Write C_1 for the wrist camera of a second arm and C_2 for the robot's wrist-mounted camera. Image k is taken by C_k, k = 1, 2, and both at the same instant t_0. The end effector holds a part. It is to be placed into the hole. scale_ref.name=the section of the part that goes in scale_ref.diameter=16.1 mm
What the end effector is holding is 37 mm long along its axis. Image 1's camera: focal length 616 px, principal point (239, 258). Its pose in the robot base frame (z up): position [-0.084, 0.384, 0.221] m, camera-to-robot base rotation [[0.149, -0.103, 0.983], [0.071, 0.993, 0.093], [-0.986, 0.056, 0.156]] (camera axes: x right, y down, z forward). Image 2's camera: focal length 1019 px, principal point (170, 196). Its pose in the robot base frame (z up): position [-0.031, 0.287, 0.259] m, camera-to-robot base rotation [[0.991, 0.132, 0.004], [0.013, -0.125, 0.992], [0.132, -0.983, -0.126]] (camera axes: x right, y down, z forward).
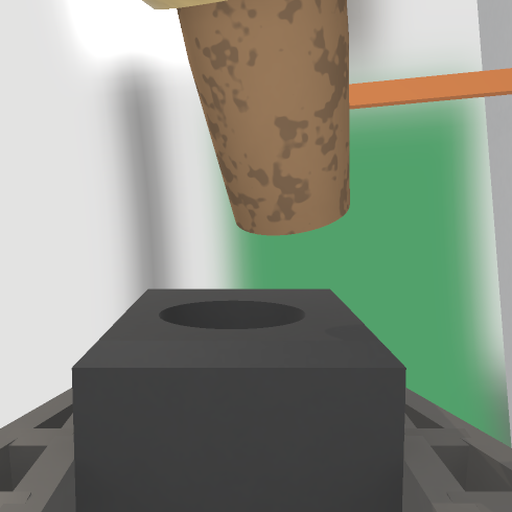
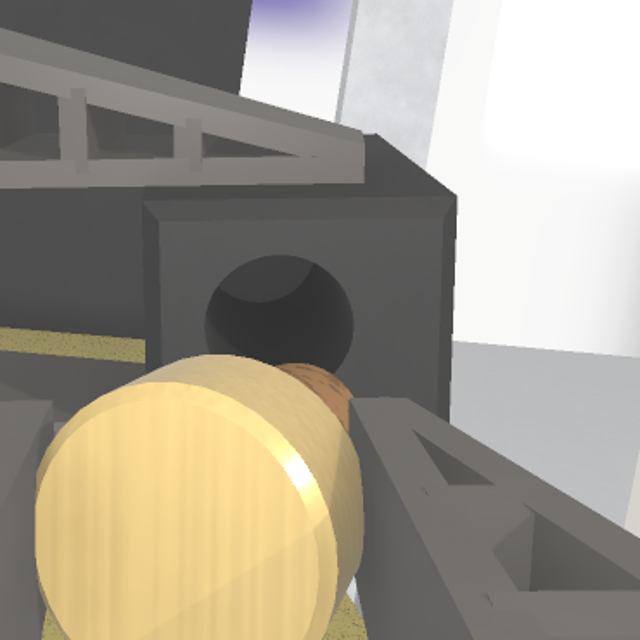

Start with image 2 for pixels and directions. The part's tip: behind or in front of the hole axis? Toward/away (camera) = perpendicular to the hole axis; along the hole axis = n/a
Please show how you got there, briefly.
Image 2: tip at (299, 426), hole at (278, 327)
Image 1: tip at (291, 210), hole at (232, 313)
Let g be the gap along the axis, d the offset away from image 2's camera, and s the offset to the right in image 2
s ≈ -0.4 mm
In image 2 it looks 10.1 mm out along the axis: 0.33 g + 0.94 d + 0.01 s = 10.1
In image 1 it looks 11.4 mm out along the axis: 0.98 g + 0.04 d + 0.19 s = 11.4
Solving: g = 11.4 mm, d = 6.7 mm
Answer: Behind
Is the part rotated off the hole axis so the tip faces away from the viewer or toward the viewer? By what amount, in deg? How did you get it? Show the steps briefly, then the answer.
Tip at (299, 426)
30 mm back along its center line: (201, 520)
If it were straight, that would be at (341, 601)
The difference has a component of 92.4 px toward the viewer
At about 12.6 px/mm, that's 92.4 / 12.6 = 7.3 mm
Its tail end leans asin(7.3 / 30) = 14° that way, so its tip points away from the viewer
Answer: Away, 14°
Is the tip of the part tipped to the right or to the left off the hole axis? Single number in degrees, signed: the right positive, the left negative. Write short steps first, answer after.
Tip at (299, 426)
30 mm back along its center line: (201, 520)
If it were straight, that would be at (341, 601)
The difference has a component of 117.4 px to the left
At about 13.76 px/mm, that's 117.4 / 13.76 = 8.5 mm
Its tail end leans asin(8.5 / 30) = 16° that way, so its tip points to the right
Answer: 16
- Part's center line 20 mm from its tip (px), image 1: (264, 23)
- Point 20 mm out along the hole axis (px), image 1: (232, 132)
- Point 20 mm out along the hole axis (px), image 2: (296, 397)
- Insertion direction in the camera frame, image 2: [0.02, -0.20, 0.98]
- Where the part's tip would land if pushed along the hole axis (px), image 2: (288, 383)
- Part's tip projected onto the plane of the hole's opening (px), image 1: (290, 311)
